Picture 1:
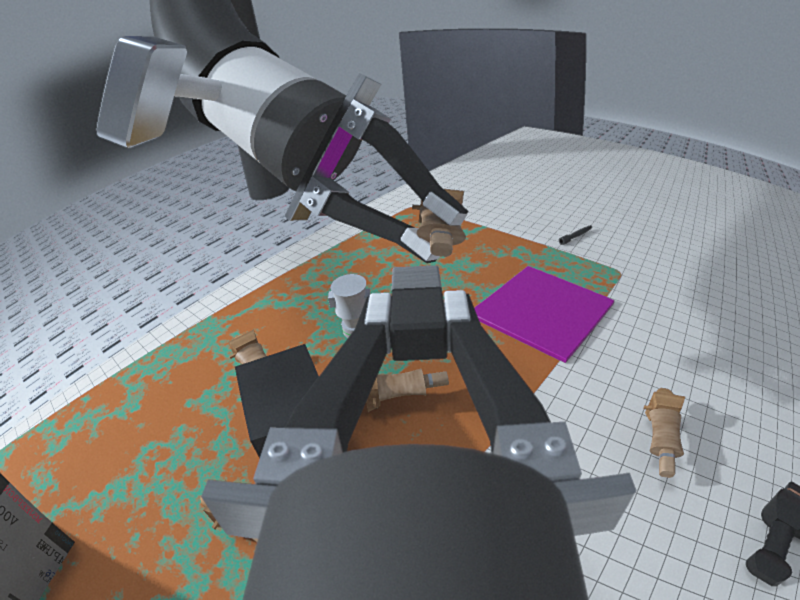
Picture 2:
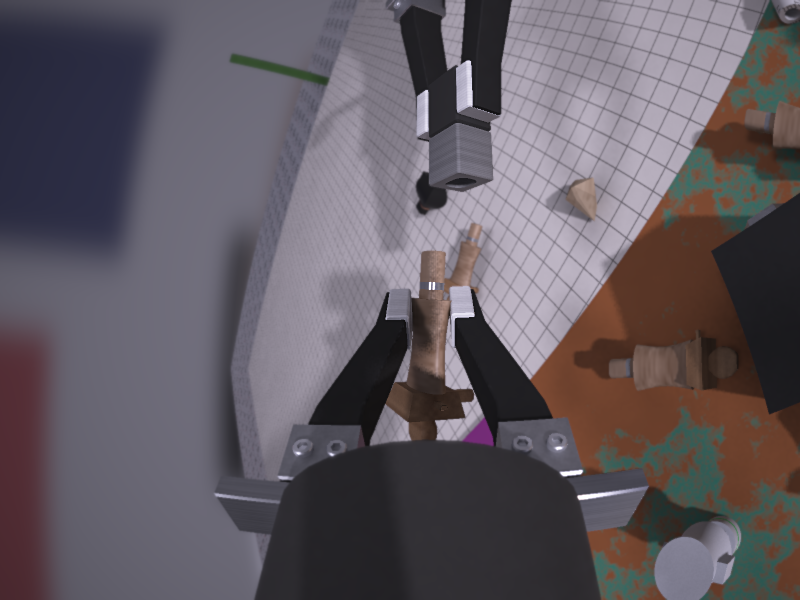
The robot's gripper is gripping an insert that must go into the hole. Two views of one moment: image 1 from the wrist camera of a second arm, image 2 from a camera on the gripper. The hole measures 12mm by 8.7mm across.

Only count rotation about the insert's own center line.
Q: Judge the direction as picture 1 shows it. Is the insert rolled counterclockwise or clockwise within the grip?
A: Counterclockwise
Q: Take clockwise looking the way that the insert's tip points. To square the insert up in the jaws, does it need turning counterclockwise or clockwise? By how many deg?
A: 25.5° counterclockwise
